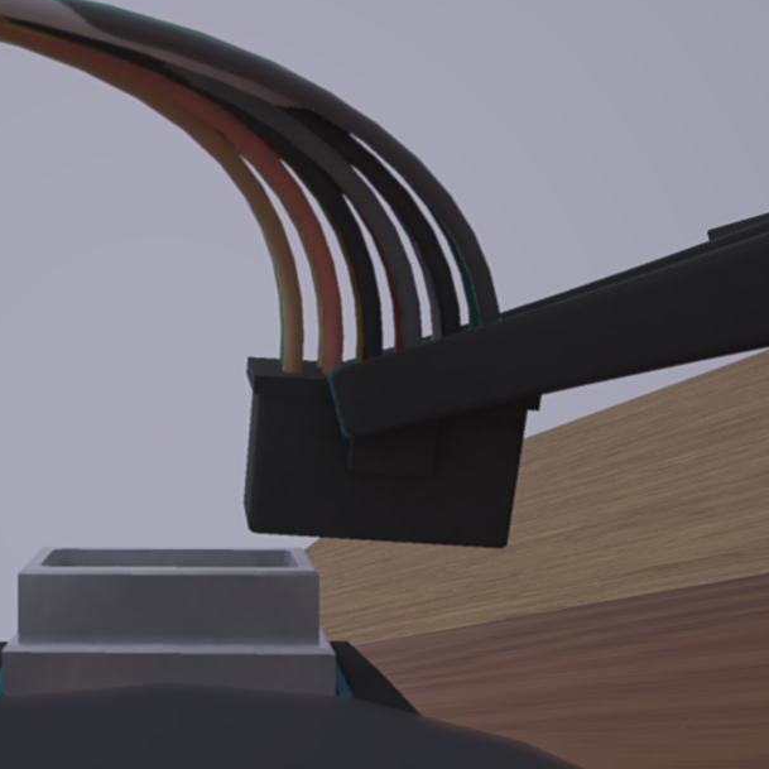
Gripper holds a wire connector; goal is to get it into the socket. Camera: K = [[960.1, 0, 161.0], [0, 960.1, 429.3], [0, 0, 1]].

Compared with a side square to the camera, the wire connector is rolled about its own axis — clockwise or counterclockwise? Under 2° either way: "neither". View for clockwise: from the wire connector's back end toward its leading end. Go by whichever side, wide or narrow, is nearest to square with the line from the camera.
Counterclockwise
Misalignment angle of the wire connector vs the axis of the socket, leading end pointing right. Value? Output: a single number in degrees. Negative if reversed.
-5
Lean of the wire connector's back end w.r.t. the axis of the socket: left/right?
Right
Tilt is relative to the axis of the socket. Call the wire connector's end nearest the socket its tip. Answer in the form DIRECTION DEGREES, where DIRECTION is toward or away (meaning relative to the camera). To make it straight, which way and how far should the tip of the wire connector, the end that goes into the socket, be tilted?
toward 11
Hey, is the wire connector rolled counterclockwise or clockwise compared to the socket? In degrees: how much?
Counterclockwise, 1°
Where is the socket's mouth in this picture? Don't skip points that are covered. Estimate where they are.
(169, 557)
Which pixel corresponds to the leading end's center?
(369, 525)
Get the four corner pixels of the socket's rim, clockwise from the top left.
(53, 548), (289, 549), (299, 567), (38, 566)
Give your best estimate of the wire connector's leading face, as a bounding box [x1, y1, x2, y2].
[242, 502, 509, 550]
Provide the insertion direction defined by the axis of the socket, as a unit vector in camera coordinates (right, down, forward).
[0.00, 1.00, 0.05]
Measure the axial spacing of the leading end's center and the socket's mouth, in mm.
4 mm
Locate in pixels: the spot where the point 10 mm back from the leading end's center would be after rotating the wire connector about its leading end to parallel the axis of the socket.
(370, 437)
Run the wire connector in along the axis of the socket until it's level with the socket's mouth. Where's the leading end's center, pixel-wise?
(369, 559)
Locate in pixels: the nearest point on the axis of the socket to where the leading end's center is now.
(169, 523)
